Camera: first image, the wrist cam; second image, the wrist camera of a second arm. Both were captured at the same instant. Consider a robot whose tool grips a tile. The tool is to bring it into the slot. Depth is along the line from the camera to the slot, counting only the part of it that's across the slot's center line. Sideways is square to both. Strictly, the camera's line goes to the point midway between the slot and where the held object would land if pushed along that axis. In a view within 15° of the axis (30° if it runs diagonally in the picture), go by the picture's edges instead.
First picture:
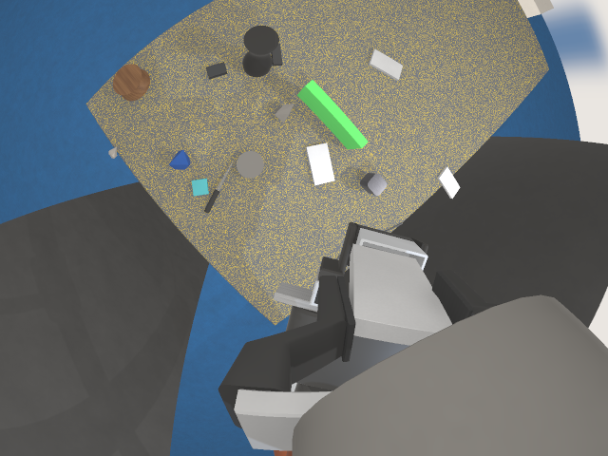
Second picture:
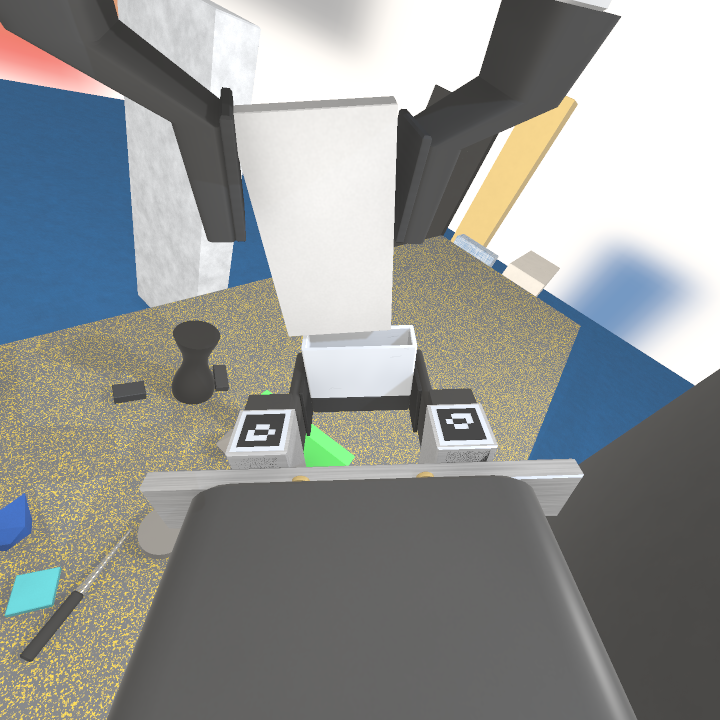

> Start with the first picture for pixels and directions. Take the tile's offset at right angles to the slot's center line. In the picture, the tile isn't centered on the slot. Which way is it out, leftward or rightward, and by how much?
Leftward, 4.4 mm
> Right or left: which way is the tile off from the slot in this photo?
It's off to the left.
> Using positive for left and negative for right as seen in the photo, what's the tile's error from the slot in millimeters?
+4.4 mm
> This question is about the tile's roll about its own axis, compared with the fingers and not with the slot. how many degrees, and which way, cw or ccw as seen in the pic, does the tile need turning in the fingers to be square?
11° ccw
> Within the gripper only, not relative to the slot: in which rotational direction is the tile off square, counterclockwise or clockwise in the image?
Clockwise
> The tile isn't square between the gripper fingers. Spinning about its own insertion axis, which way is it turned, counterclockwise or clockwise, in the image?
clockwise
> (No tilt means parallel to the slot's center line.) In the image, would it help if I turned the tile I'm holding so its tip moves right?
No
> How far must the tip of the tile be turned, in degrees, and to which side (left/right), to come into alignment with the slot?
3 degrees, left
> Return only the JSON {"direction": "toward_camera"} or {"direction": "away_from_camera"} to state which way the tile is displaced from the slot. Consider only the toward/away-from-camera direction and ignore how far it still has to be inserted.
{"direction": "toward_camera"}
